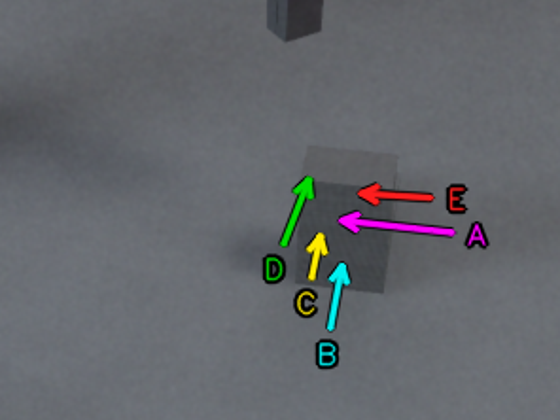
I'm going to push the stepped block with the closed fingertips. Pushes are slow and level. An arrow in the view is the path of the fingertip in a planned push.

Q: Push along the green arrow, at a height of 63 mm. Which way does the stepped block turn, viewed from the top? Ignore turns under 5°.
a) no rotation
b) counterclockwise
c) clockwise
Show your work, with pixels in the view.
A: The push goes from (283, 244) to (308, 179).
In the view, it goes mostly up.
The center of mass is at (347, 217). Projected to the push's height, it's at (351, 162).
The push's line passes left of the center of mass.
Pushing up, left of the center of mass, turns it clockwise.
Answer: c
